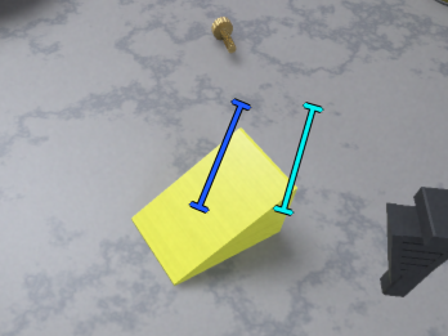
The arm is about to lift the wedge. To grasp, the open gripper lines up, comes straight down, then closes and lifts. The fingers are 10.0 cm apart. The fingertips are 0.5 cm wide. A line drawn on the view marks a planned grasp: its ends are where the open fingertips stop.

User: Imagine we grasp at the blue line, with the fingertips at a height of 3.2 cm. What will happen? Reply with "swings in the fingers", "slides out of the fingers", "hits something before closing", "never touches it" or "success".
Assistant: slides out of the fingers
